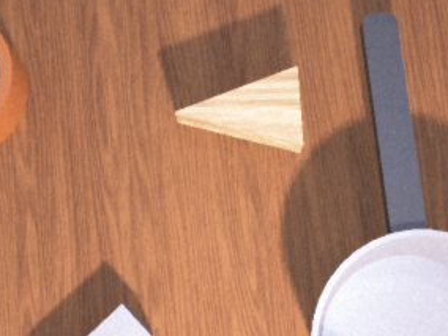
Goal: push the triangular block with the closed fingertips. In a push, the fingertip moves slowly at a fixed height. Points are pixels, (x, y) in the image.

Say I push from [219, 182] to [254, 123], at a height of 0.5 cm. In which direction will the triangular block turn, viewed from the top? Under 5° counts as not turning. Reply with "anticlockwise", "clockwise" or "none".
none
